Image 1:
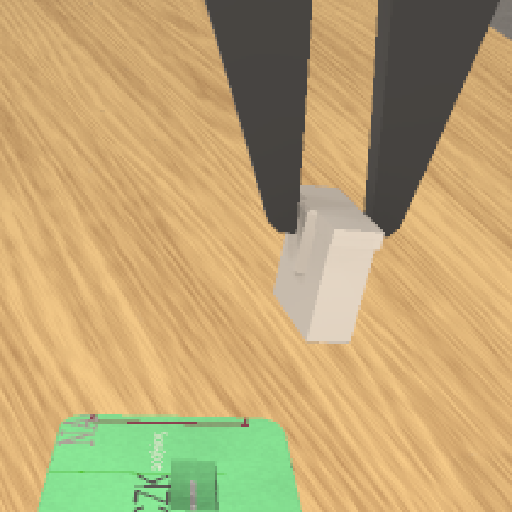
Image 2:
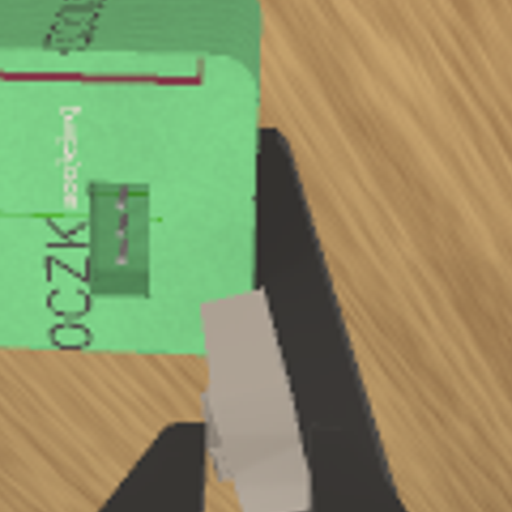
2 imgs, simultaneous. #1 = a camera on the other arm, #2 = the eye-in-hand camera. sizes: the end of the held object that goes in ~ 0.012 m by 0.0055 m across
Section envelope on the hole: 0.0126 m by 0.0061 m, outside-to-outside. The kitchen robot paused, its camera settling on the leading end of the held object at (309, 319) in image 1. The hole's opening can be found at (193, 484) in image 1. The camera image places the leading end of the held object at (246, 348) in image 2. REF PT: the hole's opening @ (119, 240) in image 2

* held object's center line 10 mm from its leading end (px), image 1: (328, 242)
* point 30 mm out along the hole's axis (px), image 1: (201, 255)
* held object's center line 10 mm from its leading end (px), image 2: (259, 421)
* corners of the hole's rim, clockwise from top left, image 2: (88, 181), (150, 183), (150, 297), (90, 295)
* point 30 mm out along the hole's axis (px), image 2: (85, 399)
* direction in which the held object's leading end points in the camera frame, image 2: [-0.13, -0.50, 0.85]
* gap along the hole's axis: 22.3 mm
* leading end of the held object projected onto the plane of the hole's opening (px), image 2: (252, 236)
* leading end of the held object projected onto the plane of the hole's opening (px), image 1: (295, 482)
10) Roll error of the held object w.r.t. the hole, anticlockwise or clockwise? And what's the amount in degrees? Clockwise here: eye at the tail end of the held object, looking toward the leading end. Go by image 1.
14.2° anticlockwise
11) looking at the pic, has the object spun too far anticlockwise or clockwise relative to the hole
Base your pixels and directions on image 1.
anticlockwise
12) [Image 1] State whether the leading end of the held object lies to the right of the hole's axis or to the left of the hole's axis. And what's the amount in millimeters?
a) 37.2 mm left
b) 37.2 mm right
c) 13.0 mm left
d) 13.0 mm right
d
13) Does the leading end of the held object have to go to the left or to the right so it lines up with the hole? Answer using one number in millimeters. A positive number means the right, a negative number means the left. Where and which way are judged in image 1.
-13.0
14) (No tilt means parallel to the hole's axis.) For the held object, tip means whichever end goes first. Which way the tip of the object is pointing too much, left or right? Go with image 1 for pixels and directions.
It points too much to the left.
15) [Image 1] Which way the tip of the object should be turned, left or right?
It should be turned to the right.
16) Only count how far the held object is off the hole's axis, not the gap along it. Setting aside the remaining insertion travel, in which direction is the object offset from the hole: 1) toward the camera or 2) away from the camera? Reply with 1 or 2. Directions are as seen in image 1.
2
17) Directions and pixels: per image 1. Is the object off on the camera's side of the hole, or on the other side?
the other side
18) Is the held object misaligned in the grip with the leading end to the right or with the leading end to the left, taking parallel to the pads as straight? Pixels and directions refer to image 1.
left
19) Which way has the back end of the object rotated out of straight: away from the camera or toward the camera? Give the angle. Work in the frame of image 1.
Toward the camera, 6.1°
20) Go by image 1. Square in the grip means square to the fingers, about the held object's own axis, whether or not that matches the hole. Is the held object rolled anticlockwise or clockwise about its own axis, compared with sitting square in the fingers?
anticlockwise
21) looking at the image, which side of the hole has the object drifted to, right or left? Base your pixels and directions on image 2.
right
